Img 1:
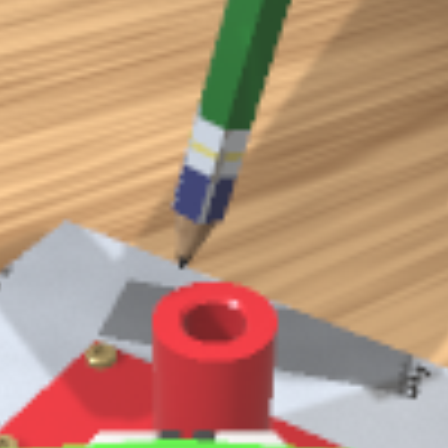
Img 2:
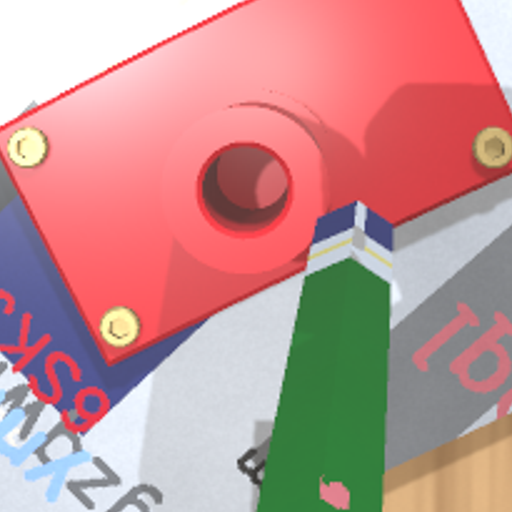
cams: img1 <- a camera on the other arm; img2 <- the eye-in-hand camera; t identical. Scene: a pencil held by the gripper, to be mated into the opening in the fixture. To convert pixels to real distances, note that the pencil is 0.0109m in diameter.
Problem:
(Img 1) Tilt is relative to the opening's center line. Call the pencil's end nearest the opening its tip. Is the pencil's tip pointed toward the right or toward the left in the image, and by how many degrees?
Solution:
Toward the left, 13°

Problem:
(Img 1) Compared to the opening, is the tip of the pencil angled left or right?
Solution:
Left.

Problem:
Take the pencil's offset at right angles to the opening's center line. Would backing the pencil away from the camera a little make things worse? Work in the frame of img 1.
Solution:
Yes

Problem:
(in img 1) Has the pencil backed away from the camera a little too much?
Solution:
Yes

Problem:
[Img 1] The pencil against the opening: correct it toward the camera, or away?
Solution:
toward the camera

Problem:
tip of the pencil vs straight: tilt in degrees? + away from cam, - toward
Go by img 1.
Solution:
-3°

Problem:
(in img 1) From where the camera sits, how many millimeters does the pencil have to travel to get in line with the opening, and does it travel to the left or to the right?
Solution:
6.2 mm, to the right

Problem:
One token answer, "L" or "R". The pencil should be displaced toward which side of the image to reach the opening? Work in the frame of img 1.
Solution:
R
